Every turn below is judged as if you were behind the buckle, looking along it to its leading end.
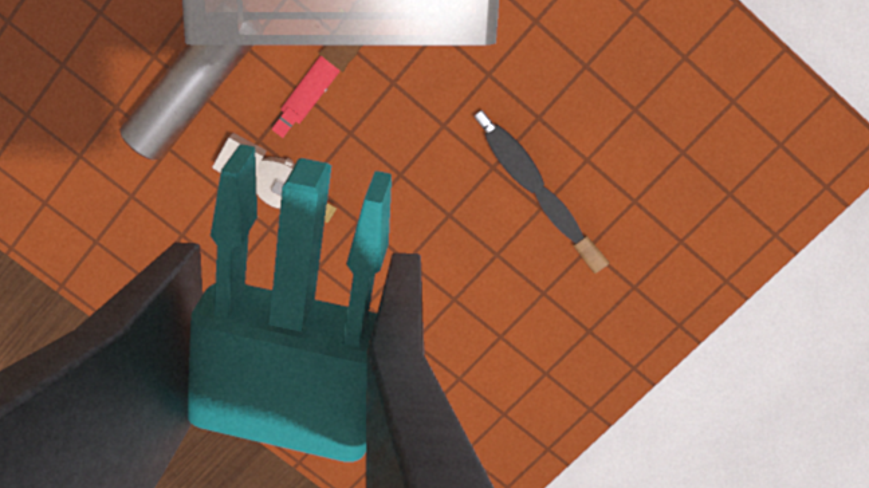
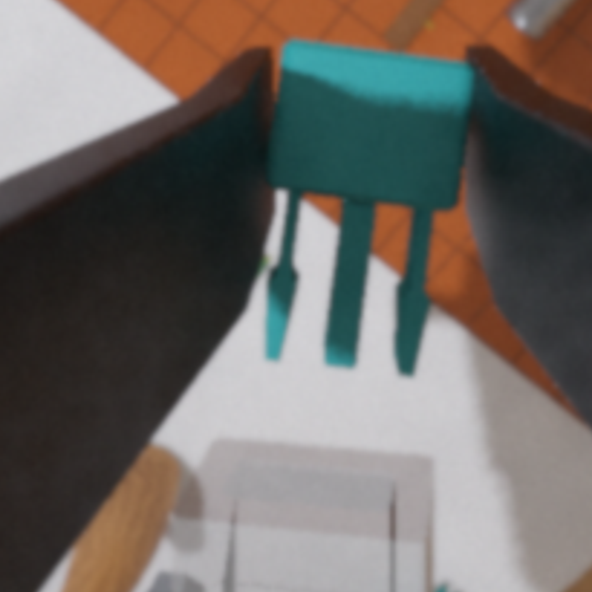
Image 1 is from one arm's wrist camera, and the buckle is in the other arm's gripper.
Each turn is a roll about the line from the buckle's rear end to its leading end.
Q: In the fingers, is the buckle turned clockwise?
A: No
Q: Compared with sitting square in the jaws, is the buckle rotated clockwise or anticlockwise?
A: Anticlockwise
